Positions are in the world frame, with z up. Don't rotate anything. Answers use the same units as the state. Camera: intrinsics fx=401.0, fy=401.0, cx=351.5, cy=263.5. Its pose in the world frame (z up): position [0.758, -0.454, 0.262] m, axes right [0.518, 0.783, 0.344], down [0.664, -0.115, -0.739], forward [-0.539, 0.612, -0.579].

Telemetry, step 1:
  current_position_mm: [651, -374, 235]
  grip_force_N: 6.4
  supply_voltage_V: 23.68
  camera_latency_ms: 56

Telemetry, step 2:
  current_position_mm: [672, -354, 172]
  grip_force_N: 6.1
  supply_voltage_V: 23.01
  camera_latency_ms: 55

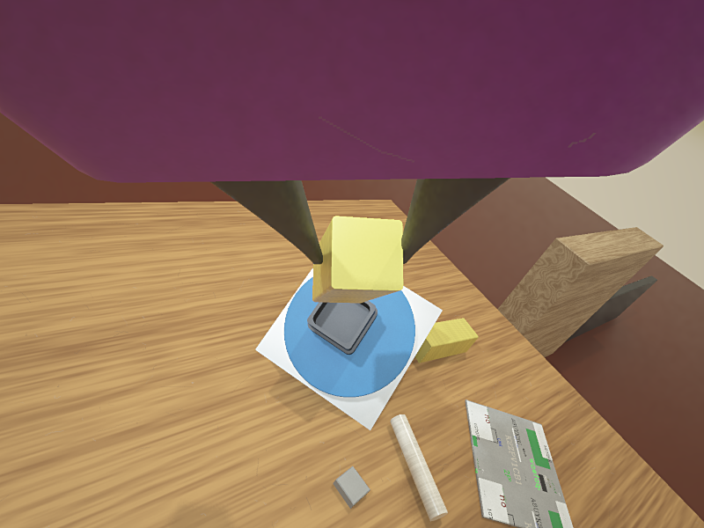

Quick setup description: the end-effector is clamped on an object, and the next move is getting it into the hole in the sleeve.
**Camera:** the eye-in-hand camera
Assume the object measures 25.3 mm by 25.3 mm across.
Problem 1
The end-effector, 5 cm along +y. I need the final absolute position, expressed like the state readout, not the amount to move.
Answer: [672, -304, 172]

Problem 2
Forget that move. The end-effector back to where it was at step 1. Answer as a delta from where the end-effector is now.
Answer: [-21, -20, 63]
